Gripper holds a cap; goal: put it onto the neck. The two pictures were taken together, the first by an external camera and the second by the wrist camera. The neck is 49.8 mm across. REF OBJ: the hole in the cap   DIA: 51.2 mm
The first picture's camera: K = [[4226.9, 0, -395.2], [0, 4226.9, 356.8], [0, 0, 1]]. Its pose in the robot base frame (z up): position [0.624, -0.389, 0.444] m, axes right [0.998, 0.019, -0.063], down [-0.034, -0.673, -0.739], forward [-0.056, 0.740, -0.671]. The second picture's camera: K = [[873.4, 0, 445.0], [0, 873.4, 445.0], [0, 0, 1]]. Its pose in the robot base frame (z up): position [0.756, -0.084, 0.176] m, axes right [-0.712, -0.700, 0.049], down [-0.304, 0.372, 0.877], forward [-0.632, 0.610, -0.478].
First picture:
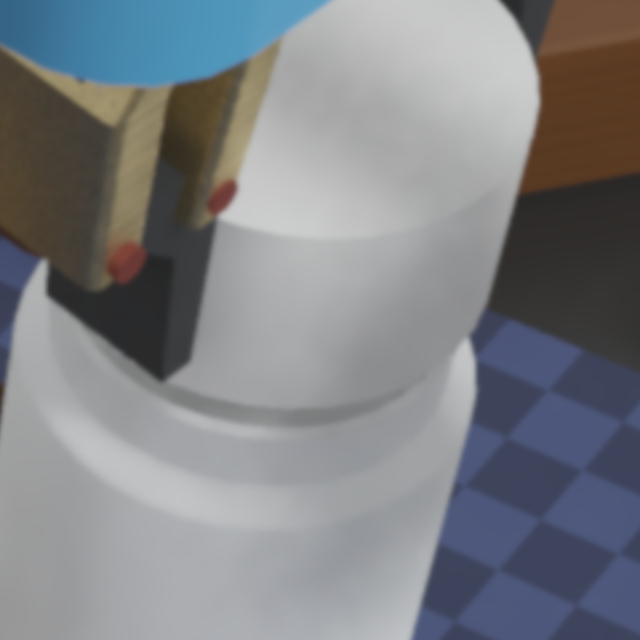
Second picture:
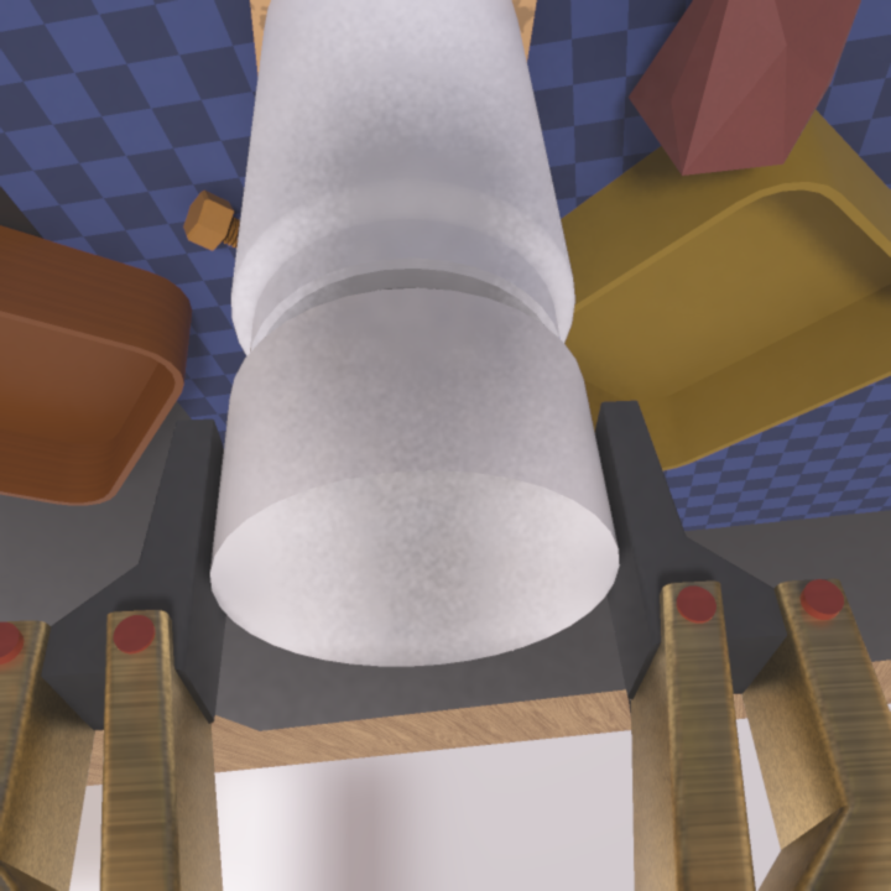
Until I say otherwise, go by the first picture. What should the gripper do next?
It's lined up and straight, so guide it straight on.

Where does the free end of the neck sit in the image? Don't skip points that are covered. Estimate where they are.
(260, 279)

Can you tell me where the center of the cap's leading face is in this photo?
(266, 240)

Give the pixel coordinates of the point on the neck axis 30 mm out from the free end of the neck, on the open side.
(296, 106)

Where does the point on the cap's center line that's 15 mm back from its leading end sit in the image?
(284, 153)

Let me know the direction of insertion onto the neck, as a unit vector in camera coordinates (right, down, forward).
[-0.02, 0.66, 0.75]

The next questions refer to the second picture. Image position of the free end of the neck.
(408, 382)

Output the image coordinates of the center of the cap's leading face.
(409, 416)

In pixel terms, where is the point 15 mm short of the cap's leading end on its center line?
(413, 497)

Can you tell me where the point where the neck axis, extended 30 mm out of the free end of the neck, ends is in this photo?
(415, 545)

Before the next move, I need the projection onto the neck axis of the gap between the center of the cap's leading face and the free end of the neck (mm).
6.8

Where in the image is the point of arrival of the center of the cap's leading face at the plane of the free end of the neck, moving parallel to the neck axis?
(408, 383)

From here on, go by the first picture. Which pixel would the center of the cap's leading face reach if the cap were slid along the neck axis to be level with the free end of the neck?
(258, 278)
